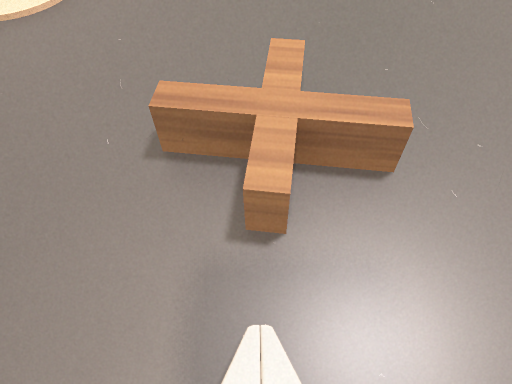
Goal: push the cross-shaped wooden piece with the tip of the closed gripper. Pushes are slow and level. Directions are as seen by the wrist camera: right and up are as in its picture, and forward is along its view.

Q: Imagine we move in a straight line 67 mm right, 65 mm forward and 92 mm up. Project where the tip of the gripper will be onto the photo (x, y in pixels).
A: [389, 103]

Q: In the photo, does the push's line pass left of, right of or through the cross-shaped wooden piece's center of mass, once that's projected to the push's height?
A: Right of it

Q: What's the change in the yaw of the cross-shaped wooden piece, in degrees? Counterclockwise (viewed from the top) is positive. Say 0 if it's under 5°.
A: 32
